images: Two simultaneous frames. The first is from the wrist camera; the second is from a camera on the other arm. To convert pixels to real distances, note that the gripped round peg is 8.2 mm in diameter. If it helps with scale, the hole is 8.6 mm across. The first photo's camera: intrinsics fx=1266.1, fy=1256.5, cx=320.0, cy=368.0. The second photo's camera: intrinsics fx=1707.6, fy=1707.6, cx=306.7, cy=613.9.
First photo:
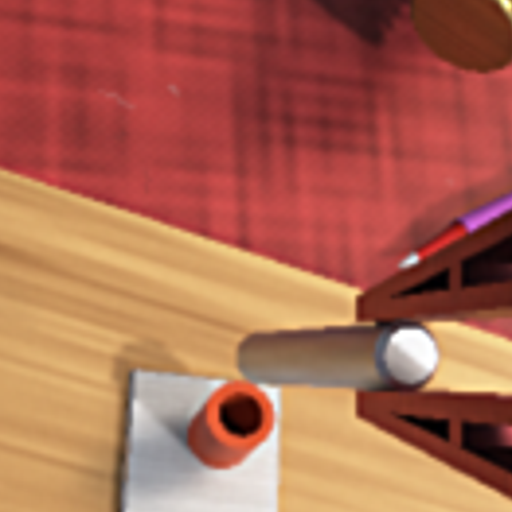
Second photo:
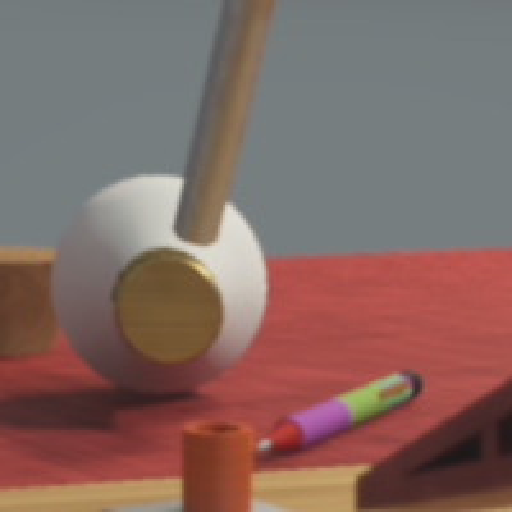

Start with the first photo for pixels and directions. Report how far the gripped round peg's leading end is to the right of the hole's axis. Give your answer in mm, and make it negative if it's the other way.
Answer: -6.2
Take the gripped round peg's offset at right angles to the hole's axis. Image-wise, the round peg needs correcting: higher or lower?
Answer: Higher
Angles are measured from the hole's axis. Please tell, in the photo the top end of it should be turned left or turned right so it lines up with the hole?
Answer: left
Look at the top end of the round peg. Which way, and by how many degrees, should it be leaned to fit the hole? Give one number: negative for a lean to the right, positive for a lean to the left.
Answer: +3°
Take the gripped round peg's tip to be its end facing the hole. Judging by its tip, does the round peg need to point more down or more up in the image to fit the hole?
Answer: down
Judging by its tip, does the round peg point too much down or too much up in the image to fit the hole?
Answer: up
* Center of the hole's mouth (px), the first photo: (241, 414)
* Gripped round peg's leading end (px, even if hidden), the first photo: (259, 358)
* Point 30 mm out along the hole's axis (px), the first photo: (290, 361)
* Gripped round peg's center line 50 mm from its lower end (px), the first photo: (389, 356)
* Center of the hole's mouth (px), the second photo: (217, 427)
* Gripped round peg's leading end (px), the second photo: (193, 239)
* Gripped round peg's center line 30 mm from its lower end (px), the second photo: (233, 66)
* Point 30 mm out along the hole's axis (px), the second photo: (219, 258)
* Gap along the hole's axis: 33.5 mm
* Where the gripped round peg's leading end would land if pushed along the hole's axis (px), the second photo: (192, 432)
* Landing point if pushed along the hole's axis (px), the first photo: (207, 418)
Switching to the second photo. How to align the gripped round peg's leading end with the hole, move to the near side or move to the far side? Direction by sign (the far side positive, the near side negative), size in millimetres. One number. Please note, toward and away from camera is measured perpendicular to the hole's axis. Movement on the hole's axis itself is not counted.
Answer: 4.6
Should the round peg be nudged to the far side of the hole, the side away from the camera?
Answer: Yes
